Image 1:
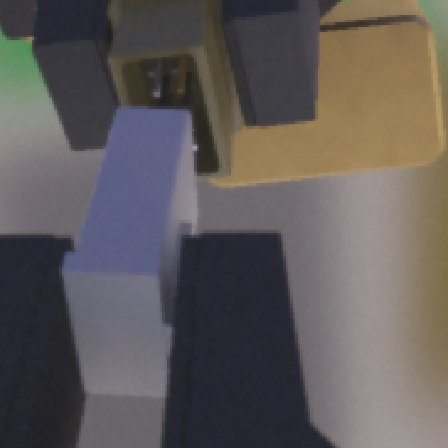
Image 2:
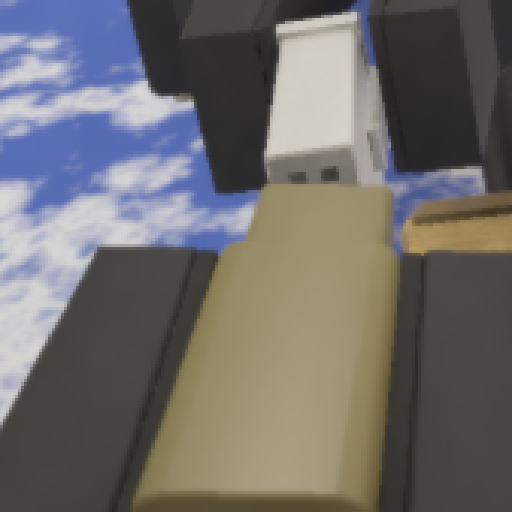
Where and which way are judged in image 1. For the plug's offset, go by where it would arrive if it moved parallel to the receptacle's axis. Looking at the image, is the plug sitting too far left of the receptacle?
Yes
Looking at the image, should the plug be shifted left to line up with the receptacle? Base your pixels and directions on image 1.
No
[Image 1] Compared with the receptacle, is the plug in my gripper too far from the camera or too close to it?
It's too far from the camera.
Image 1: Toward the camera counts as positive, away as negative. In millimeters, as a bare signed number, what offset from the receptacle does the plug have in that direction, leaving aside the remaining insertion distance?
-2
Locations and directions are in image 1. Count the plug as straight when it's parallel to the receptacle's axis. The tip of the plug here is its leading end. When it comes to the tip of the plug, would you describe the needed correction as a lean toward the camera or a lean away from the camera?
Away
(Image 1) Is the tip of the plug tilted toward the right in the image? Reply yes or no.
yes
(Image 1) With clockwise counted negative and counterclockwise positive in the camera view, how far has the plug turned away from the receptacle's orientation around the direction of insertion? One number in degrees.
-8°
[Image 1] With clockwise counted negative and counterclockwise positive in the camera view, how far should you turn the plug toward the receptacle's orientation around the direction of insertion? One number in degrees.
+8°
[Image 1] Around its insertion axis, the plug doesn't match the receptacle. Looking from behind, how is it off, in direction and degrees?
Clockwise by 8°
